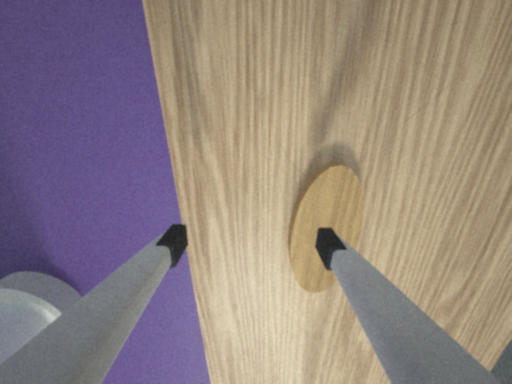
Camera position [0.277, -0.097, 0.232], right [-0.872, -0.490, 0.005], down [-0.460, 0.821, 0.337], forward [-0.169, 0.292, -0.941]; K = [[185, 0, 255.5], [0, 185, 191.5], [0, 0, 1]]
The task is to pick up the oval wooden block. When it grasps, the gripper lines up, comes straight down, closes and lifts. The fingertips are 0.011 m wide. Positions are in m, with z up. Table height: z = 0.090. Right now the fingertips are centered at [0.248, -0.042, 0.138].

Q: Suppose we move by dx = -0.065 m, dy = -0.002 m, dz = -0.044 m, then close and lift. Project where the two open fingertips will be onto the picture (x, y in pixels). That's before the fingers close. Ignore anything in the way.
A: [275, 236] and [362, 238]

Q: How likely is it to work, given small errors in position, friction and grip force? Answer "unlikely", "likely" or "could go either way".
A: likely
